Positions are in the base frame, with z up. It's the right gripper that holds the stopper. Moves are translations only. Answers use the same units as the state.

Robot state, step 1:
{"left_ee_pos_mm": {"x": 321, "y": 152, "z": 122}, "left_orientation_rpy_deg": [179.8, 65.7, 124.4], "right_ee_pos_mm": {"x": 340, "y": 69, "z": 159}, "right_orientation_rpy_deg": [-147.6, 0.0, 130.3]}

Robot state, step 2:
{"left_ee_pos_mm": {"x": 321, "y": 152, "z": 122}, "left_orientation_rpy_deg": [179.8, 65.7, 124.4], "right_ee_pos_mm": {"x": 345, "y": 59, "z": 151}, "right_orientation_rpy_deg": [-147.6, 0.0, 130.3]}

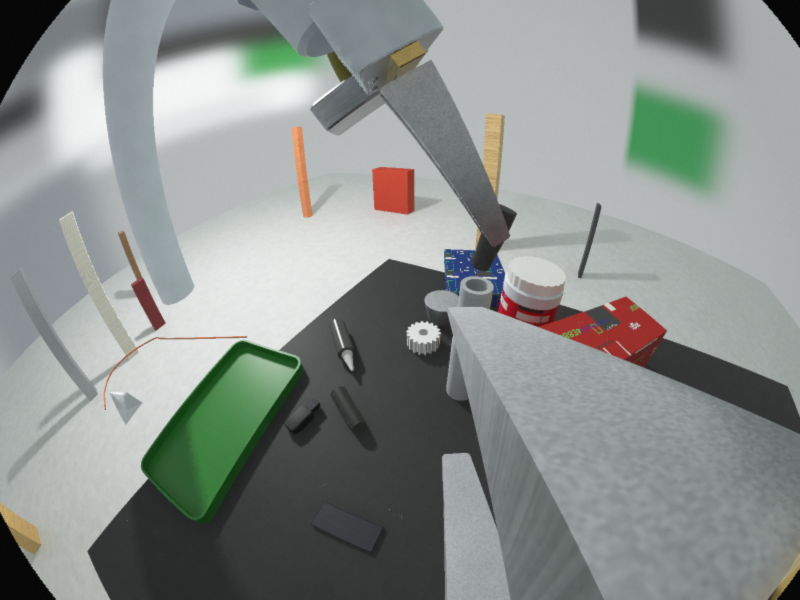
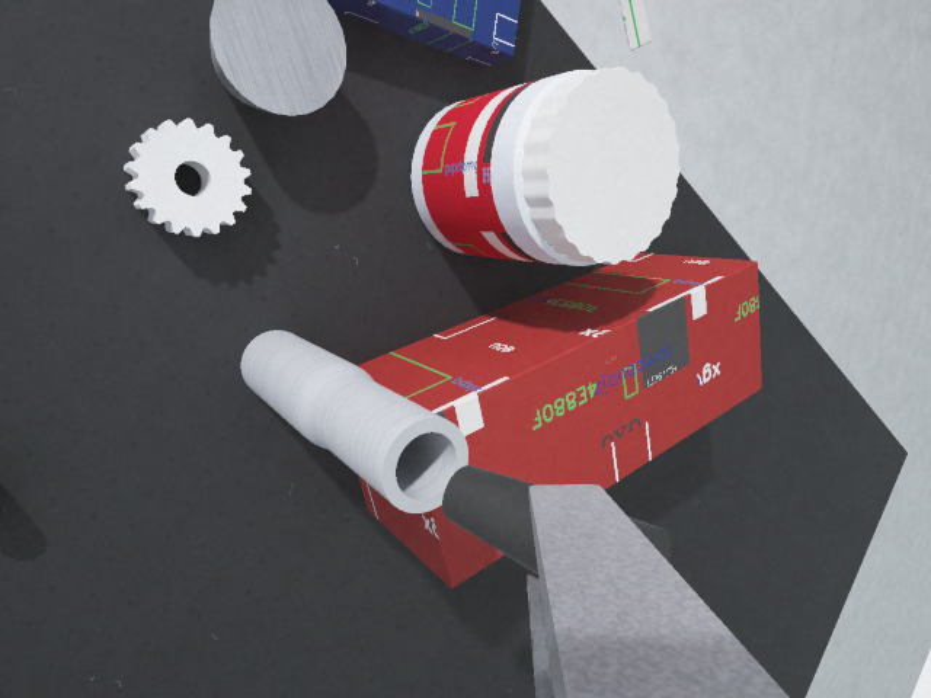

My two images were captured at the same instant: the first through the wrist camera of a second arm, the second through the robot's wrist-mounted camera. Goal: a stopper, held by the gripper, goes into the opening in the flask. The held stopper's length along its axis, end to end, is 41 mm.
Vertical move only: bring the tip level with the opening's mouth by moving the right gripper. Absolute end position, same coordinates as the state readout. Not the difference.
{"x": 345, "y": 59, "z": 136}
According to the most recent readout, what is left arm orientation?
[179.8, 65.7, 124.4]
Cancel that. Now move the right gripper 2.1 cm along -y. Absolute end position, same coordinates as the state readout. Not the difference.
{"x": 345, "y": 38, "z": 151}
